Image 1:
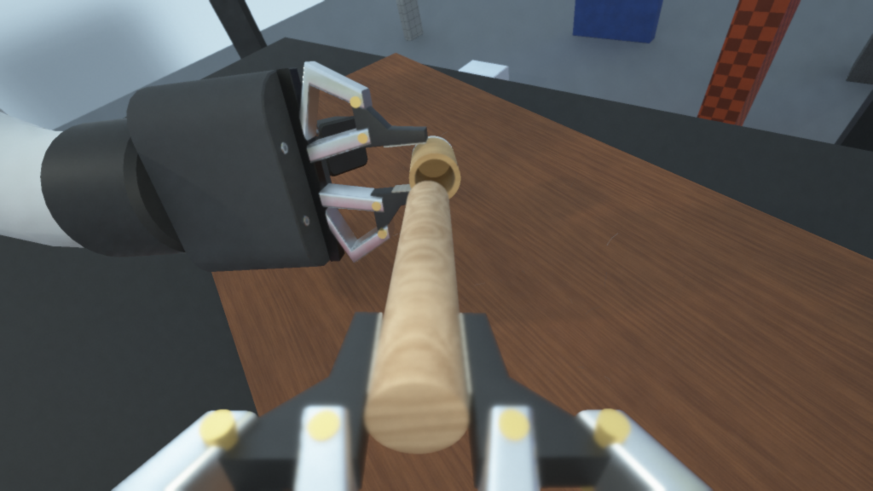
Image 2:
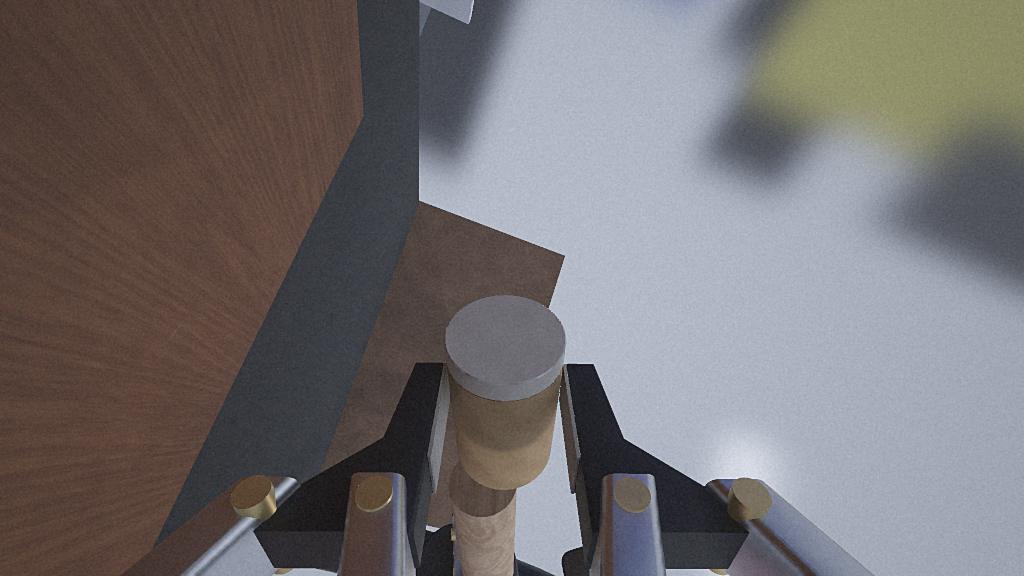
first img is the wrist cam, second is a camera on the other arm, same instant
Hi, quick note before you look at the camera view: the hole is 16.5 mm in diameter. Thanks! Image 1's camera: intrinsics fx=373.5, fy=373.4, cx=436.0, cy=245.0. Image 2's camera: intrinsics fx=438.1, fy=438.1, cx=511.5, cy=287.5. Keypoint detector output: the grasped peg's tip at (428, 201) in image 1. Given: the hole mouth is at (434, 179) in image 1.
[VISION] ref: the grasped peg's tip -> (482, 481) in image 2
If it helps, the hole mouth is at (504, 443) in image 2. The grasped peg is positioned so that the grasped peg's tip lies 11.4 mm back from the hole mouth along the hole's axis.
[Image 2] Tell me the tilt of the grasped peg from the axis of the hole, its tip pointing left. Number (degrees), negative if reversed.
0.1
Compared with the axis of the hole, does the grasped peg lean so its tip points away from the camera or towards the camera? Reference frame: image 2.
away
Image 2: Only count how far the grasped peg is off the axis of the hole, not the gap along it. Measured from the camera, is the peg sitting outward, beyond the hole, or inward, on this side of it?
Inward
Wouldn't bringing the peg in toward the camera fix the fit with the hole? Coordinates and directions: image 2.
No
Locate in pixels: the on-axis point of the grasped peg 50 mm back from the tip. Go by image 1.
(424, 266)
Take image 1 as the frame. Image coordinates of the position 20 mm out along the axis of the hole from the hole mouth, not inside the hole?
(436, 195)
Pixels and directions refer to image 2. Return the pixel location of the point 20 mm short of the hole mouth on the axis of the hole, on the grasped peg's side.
(503, 484)
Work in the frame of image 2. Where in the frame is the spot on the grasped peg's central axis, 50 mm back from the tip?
(487, 562)
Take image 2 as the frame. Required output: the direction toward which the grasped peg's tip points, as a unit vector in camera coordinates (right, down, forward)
[0.01, -0.78, -0.63]
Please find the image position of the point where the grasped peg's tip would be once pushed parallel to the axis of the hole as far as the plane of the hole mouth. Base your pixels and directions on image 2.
(481, 457)
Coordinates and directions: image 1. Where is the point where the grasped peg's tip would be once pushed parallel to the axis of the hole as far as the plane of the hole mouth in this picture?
(428, 191)
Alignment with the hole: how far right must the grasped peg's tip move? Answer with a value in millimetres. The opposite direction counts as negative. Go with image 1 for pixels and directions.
3.1
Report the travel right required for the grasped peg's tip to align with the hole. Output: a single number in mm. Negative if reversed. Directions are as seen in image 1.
3.1
